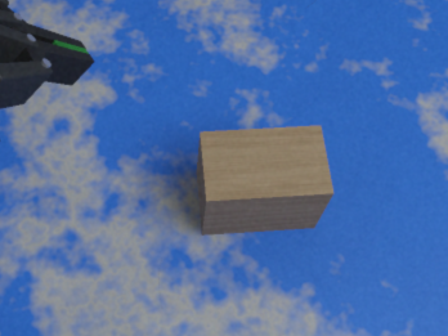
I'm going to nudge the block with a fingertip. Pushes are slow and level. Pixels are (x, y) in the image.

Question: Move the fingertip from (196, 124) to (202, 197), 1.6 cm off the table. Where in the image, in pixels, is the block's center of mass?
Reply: (259, 181)

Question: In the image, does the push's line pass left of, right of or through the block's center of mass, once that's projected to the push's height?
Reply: Left of it

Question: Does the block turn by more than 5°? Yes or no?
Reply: Yes
